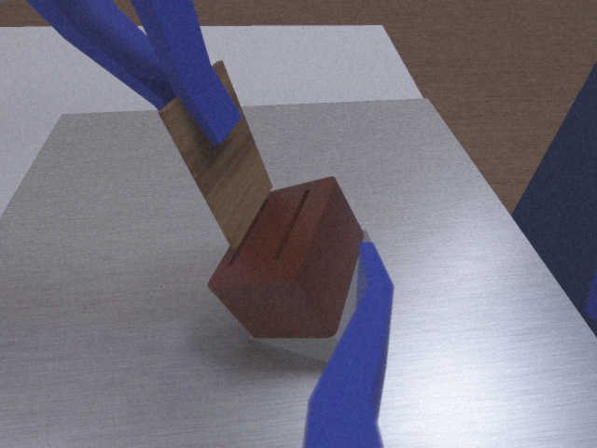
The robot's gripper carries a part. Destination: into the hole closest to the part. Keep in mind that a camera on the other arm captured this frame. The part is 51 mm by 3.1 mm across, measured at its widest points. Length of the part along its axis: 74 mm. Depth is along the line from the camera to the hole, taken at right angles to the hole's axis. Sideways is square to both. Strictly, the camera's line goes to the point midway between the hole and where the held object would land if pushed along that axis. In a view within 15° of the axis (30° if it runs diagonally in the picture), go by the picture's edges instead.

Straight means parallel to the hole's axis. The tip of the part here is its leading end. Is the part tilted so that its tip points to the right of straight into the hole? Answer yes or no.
no
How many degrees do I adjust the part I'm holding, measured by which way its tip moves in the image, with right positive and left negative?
8°
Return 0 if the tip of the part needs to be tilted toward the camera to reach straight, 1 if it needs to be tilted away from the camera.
0
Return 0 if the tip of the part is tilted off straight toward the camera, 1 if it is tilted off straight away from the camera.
1
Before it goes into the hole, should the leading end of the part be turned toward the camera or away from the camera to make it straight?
toward
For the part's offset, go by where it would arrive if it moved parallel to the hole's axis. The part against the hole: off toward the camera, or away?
away
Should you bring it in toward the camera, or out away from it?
In toward the camera
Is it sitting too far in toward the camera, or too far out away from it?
Too far out away from it
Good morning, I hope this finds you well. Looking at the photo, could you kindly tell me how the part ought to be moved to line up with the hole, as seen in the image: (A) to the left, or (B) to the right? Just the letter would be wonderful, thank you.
A
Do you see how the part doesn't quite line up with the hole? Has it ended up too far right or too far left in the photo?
It's ended up too far right.
